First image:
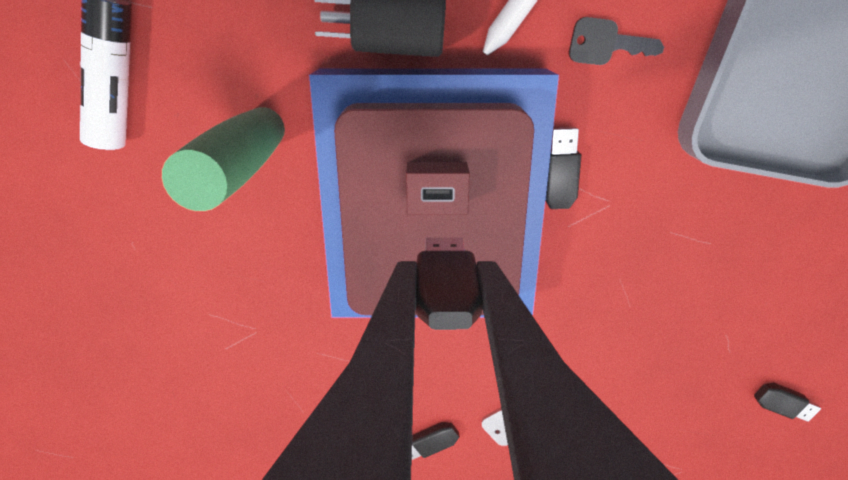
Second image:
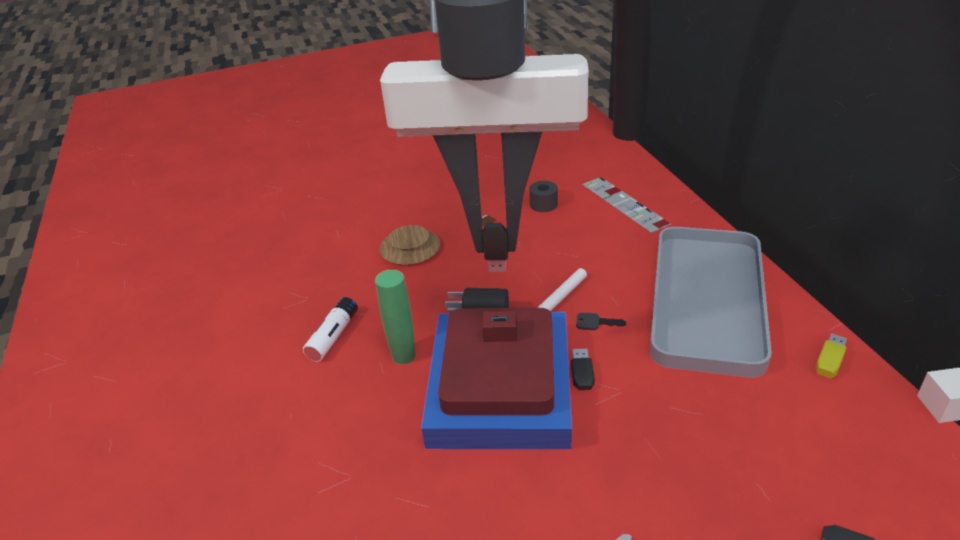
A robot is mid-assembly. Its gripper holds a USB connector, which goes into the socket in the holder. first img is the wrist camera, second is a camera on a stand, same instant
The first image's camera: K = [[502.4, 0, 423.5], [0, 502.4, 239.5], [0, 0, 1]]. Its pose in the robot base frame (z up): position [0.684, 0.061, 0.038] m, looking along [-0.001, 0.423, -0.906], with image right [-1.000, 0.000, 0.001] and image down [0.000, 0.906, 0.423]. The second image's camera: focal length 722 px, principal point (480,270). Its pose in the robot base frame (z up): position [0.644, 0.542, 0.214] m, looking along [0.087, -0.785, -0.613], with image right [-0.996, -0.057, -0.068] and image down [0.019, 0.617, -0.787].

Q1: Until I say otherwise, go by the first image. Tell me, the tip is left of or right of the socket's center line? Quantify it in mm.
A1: Right, 0.8 mm
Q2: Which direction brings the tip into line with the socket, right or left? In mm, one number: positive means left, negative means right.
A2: 0.8
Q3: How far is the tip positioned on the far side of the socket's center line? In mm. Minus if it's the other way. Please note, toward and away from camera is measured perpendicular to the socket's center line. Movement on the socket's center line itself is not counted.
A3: -0.5
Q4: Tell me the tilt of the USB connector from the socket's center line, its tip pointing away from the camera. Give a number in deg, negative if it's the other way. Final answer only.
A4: -3
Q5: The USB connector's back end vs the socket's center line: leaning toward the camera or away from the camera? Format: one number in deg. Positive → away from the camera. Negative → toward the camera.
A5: 3
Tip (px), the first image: (444,243)
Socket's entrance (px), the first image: (437,194)
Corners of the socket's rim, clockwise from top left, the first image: (422,188), (453,188), (452,200), (422,200)
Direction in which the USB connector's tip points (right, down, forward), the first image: [0.00, -0.47, 0.88]
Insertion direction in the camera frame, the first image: [0.00, -0.42, 0.91]
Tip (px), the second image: (497,269)
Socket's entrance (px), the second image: (499,318)
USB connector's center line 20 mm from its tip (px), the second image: (495,248)
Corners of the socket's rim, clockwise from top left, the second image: (491,316), (507,316), (507,320), (491,321)
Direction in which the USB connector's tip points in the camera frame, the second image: [0.07, 0.76, 0.65]
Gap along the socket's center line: 47.3 mm
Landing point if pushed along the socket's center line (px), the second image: (500,318)
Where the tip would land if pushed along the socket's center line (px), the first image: (439,193)
